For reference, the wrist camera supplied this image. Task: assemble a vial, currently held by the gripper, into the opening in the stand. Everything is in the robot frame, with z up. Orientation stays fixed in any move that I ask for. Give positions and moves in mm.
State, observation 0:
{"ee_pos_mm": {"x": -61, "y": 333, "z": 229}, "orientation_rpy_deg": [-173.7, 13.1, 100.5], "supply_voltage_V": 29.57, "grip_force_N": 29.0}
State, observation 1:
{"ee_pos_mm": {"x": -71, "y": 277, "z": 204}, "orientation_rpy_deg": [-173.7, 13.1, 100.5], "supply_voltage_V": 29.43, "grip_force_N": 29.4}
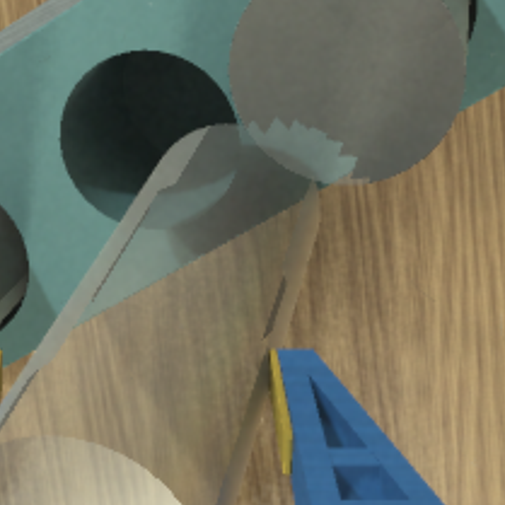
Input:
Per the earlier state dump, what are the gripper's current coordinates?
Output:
{"x": -71, "y": 277, "z": 204}
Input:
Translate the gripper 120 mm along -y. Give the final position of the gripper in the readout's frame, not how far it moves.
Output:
{"x": -71, "y": 157, "z": 204}
